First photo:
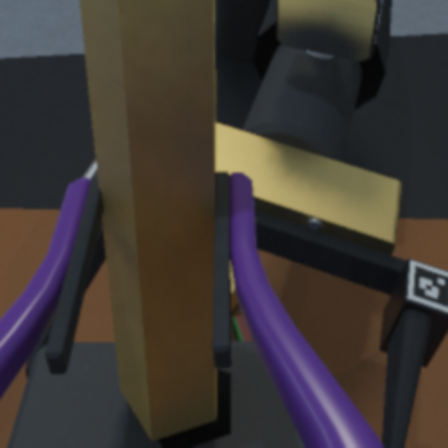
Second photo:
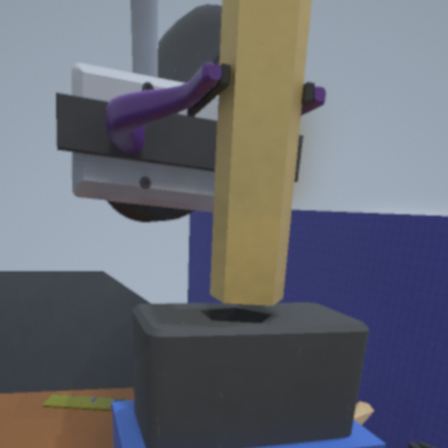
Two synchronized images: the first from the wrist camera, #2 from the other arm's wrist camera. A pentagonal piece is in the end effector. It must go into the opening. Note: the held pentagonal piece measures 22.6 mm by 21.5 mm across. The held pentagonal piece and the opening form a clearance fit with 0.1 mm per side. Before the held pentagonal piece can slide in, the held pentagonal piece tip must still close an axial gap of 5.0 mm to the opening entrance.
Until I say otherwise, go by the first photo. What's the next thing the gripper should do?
Move the pentagonal piece 3.1 mm to the right. Then slide it straight in.
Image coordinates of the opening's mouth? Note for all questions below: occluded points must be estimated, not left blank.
(188, 402)
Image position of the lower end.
(173, 388)
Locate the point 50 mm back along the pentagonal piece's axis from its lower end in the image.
(164, 214)
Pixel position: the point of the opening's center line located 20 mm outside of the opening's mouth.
(185, 341)
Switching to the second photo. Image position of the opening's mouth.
(236, 315)
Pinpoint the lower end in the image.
(246, 298)
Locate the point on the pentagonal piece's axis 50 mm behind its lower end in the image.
(260, 108)
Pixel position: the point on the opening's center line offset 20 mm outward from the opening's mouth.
(240, 246)
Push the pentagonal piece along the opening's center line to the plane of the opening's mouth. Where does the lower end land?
(245, 314)
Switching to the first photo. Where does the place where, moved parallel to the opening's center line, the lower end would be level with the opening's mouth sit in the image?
(174, 403)
